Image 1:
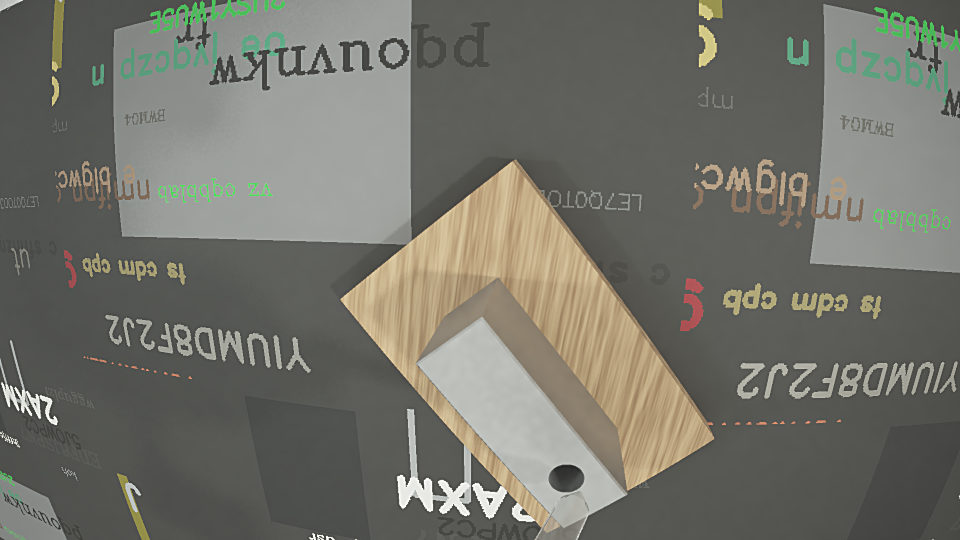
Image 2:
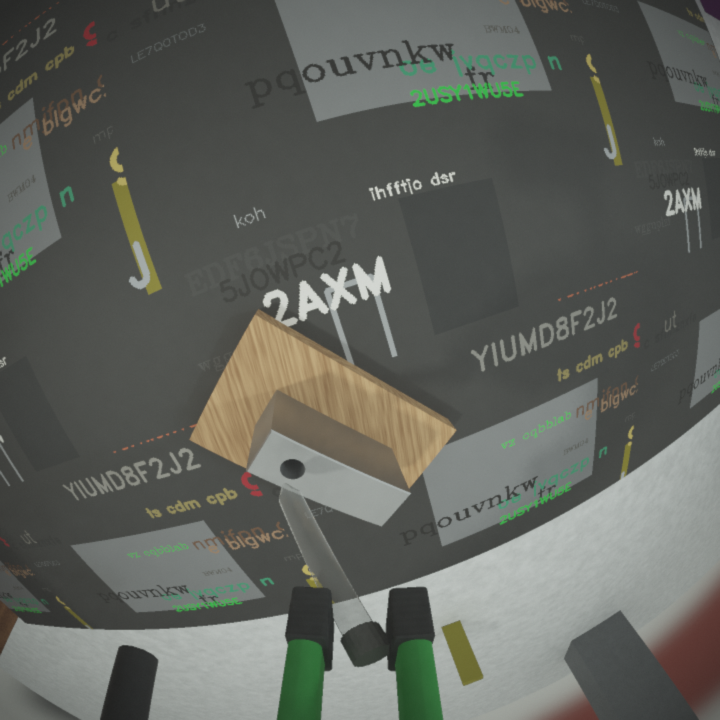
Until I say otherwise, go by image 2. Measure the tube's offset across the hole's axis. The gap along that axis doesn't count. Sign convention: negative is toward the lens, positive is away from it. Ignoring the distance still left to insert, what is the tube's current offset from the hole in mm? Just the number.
1.9
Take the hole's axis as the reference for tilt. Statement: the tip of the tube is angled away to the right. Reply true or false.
false
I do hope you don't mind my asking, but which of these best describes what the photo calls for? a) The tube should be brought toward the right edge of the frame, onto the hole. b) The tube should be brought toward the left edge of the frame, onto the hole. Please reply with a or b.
a
